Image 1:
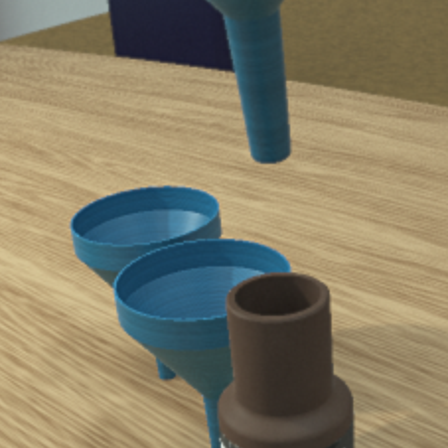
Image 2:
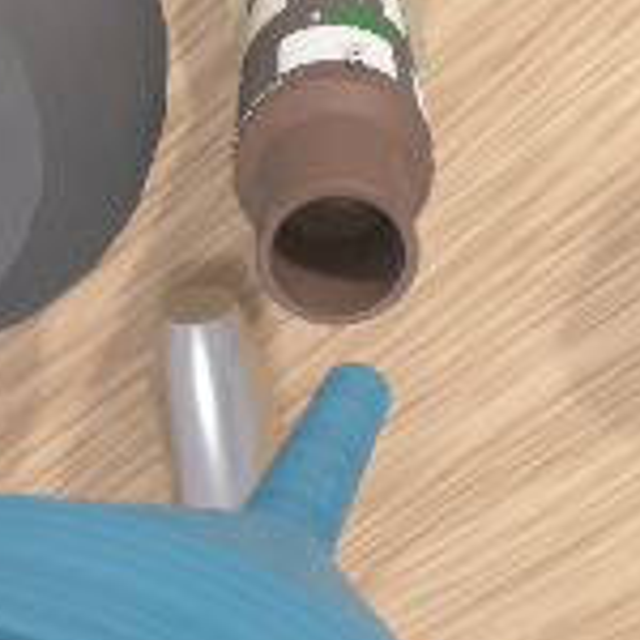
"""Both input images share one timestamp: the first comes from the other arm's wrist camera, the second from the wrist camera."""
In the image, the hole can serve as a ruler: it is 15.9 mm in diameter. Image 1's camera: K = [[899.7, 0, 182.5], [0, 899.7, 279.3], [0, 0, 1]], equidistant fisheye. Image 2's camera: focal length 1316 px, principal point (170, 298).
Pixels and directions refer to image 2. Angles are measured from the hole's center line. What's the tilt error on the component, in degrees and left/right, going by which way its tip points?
16° right

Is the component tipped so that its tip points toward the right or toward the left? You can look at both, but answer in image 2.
Its tip points toward the right.

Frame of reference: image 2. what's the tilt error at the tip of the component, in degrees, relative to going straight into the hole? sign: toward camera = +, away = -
-5°

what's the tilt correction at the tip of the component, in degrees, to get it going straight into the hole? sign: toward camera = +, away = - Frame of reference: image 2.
+5°

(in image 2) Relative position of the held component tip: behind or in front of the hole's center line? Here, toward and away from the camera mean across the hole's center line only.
Behind

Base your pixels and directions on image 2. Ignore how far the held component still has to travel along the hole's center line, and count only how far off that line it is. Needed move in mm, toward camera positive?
1.0 mm
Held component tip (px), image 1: (271, 152)
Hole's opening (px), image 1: (277, 294)
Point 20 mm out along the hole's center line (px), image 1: (269, 192)
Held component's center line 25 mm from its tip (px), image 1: (253, 23)
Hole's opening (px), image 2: (336, 257)
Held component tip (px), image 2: (356, 393)
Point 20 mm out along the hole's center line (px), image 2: (341, 348)
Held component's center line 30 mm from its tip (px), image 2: (265, 573)
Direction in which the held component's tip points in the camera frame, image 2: [0.36, -0.43, 0.83]
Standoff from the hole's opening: 26.9 mm
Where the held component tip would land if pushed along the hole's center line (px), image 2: (347, 264)
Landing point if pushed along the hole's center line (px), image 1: (282, 290)

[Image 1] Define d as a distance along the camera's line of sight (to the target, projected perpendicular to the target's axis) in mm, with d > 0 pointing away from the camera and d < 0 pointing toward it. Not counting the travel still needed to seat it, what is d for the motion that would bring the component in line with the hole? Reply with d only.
-1.3

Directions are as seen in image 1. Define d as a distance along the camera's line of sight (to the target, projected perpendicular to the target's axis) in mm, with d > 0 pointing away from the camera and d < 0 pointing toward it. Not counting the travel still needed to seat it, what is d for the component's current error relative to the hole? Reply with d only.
1.3
